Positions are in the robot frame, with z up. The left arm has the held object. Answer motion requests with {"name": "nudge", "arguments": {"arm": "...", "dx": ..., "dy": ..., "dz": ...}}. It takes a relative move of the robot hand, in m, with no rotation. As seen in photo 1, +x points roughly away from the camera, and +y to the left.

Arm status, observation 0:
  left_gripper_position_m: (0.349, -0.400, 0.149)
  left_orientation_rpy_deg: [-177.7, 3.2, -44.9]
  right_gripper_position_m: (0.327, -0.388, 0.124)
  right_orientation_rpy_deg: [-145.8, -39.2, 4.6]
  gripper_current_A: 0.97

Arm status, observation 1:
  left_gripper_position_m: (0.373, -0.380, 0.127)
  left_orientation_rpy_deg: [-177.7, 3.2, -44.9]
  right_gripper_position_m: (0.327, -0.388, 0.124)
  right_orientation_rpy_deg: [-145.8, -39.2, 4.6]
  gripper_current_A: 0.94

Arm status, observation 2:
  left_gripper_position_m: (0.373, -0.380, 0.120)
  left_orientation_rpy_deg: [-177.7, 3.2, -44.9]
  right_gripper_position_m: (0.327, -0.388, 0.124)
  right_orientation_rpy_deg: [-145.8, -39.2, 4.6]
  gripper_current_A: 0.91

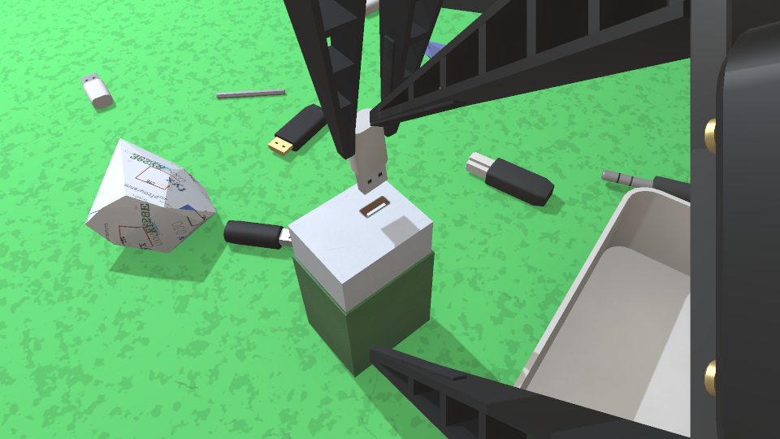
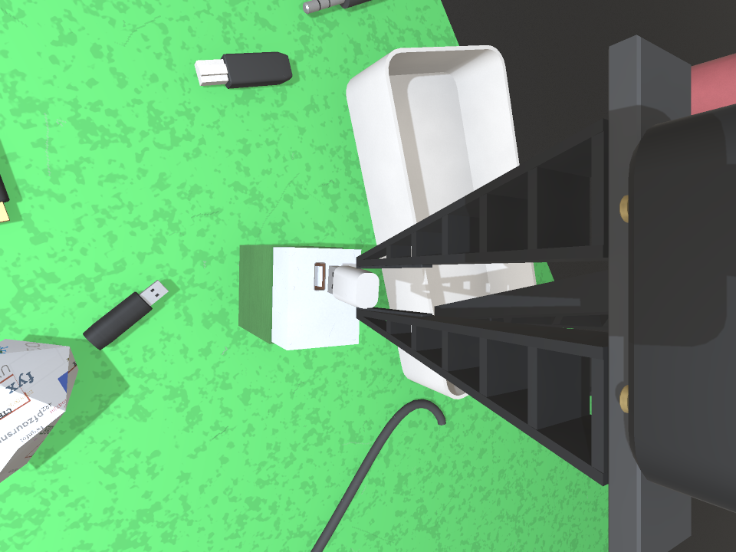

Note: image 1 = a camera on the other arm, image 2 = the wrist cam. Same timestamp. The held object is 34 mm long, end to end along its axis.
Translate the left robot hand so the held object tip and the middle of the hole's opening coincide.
{"name": "nudge", "arguments": {"arm": "left", "dx": 0.000, "dy": 0.000, "dz": -0.014}}

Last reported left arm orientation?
[-177.7, 3.2, -44.9]
